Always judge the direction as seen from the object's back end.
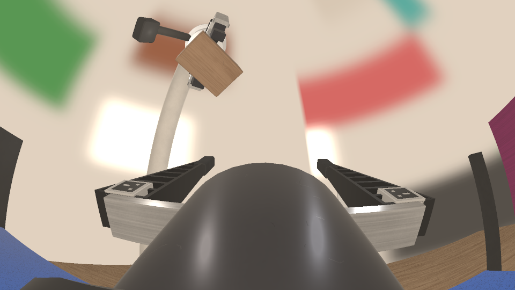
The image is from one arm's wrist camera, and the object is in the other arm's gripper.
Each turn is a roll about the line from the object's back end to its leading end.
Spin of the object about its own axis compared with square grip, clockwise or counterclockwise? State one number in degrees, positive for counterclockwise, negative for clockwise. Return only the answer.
24
